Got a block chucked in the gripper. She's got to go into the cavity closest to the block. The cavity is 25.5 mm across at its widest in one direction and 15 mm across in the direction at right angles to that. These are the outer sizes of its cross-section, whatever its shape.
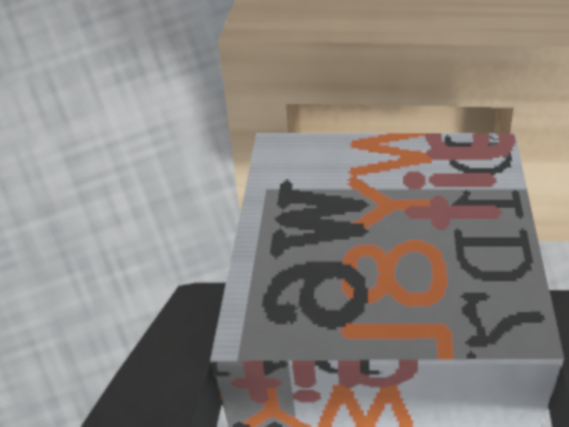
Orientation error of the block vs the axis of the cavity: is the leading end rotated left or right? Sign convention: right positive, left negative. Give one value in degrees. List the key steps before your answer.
Leading end at (385, 181)
20 mm back along its center line: (386, 380)
If it were straight, that would be at (382, 365)
The difference has a component of 4.6 px right
At about 12.81 px/mm, that's 4.6 / 12.81 = 0.4 mm
Its rear end leans asin(0.4 / 20) = 1° that way, so its leading end points left
Final answer: -1

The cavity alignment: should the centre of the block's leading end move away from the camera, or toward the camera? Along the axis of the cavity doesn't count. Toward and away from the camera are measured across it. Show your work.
Leading end at (385, 181), cavity at (398, 157)
Gap along the axis ≈ 9.0 mm
Pushed straight in, it lands at (386, 125)
Its miss has a component of 31.7 px toward the camera
Scale that way ≈ 6.72 px/mm
Offset = 31.7 / 6.72 = 4.7 mm
Final answer: away

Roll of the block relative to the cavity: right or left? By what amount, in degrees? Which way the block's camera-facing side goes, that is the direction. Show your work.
Across its leading end, its midline runs from (263, 181) to (506, 181)
Matched to the cavity, that would run from (263, 181) to (506, 181)
So it's rolled about 0°
Final answer: 0°

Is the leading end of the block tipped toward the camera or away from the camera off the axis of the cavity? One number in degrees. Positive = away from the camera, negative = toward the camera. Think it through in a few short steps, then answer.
If it were straight, the block would be seen about 44° from end-on
It's seen about 50° from end-on
Its rear end leans 50 - 44 = 6° away from the camera, so its leading end points toward the camera
Final answer: -6

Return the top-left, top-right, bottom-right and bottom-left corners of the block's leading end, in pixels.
(256, 131), (514, 131), (498, 225), (269, 225)

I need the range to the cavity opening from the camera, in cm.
8.2 cm
